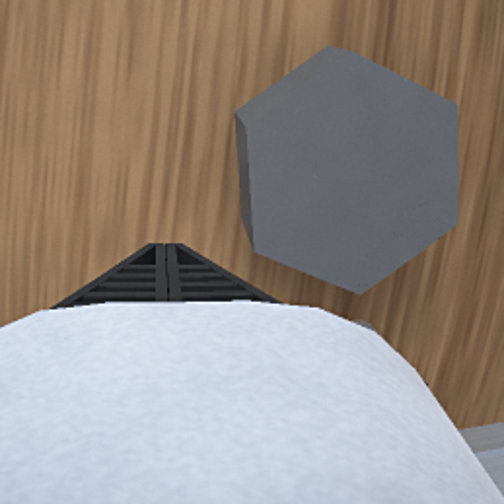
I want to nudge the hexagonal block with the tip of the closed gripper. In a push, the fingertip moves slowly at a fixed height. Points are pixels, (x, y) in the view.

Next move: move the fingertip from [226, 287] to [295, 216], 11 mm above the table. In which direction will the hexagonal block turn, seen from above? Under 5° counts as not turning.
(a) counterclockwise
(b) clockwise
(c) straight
c
